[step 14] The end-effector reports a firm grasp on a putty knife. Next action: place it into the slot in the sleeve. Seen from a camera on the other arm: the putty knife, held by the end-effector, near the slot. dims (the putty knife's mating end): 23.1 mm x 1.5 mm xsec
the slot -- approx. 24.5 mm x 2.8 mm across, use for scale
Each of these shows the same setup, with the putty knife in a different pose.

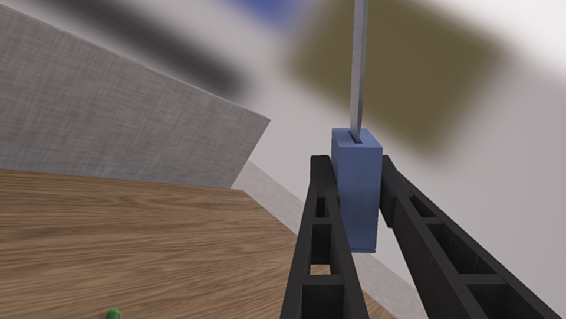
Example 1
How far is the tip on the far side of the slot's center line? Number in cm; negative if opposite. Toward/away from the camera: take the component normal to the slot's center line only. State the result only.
0.0

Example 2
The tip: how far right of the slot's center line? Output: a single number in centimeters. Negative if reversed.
0.0
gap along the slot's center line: 0.0 cm

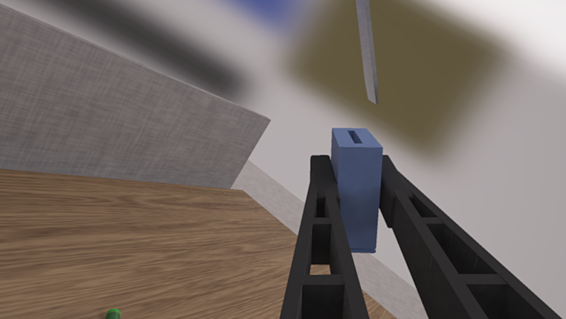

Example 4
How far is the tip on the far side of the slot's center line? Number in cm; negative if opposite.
+1.4

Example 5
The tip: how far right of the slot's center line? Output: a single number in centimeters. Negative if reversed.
+0.6
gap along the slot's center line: 1.1 cm

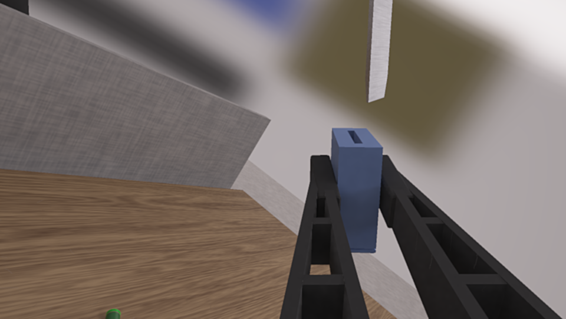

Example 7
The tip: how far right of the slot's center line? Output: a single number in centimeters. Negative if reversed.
+0.7
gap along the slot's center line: 1.4 cm

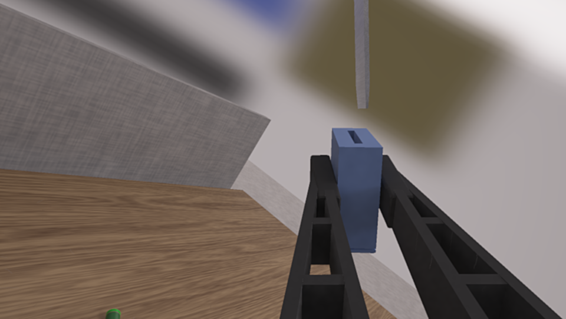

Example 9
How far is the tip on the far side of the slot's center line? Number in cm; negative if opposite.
-0.3

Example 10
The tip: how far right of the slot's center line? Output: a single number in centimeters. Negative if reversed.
+0.2
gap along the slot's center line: 1.1 cm

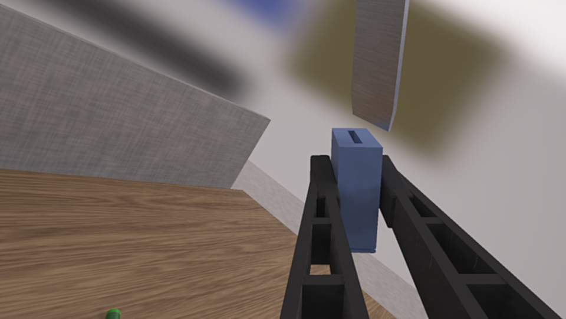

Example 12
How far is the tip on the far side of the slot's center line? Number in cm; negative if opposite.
-0.1

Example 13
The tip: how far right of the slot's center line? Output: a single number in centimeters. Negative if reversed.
+0.5
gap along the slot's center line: 0.6 cm

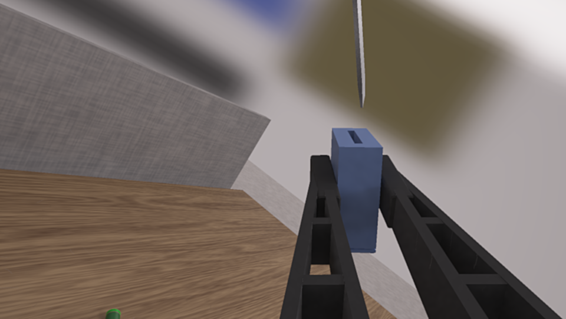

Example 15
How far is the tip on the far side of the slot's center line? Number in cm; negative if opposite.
+0.1

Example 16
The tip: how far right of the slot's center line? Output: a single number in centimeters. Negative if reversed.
+0.2
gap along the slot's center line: 1.3 cm

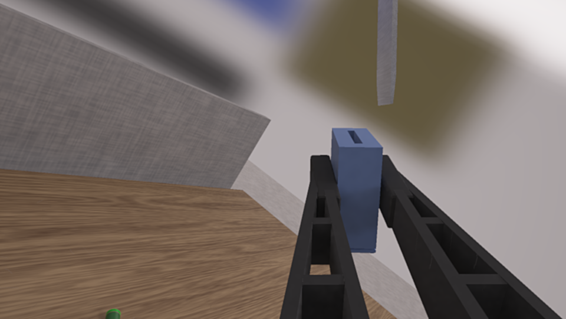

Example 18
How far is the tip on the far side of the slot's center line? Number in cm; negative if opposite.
-1.2

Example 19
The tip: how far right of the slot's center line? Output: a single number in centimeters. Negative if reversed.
+1.0
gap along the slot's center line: 1.3 cm
